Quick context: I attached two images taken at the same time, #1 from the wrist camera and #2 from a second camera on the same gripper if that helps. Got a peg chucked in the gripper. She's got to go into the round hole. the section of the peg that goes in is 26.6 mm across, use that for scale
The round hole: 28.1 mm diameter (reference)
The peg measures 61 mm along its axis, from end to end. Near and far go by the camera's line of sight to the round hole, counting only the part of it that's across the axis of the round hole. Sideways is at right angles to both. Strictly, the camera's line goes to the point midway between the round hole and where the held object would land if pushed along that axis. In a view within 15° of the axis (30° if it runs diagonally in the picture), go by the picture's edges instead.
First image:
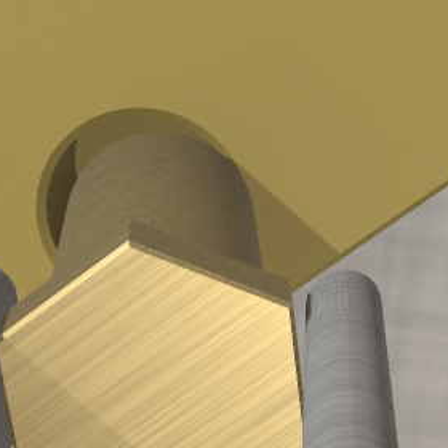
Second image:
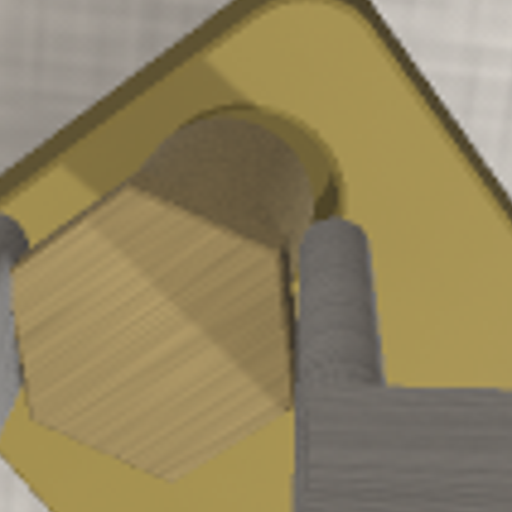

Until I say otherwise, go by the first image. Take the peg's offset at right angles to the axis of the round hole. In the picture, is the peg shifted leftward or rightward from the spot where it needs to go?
It's shifted rightward.
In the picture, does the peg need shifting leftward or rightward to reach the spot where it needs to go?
It needs shifting leftward.
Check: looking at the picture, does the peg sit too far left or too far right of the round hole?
Too far right
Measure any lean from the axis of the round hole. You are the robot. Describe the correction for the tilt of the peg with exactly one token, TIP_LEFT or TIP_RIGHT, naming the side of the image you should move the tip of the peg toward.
TIP_RIGHT
